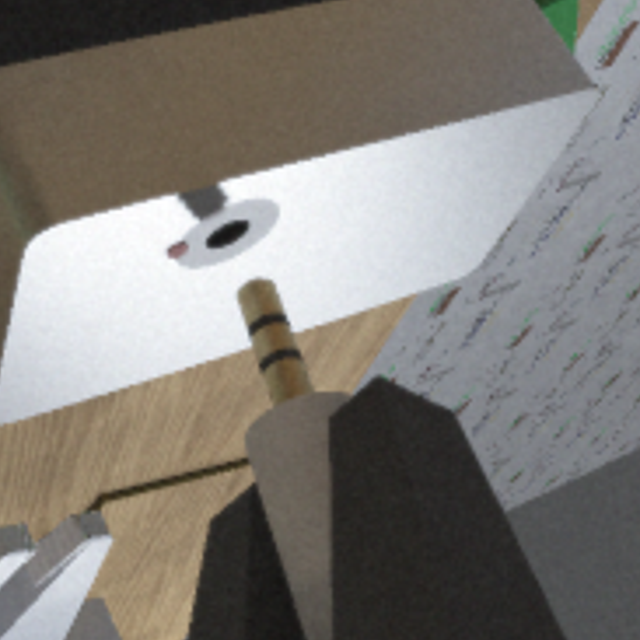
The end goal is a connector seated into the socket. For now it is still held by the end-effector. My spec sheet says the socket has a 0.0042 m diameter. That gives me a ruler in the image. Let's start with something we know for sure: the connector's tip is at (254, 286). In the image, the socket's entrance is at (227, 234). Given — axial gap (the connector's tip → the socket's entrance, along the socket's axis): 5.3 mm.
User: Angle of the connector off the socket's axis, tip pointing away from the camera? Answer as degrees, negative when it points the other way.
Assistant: 13
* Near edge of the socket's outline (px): (222, 224)
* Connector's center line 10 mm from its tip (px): (288, 384)
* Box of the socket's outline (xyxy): [205, 219, 249, 248]
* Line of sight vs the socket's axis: 65°
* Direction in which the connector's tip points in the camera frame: [-0.24, -0.76, 0.61]
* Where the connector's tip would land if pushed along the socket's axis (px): (227, 235)
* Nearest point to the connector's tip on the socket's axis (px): (254, 284)
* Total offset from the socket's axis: 0.2 mm
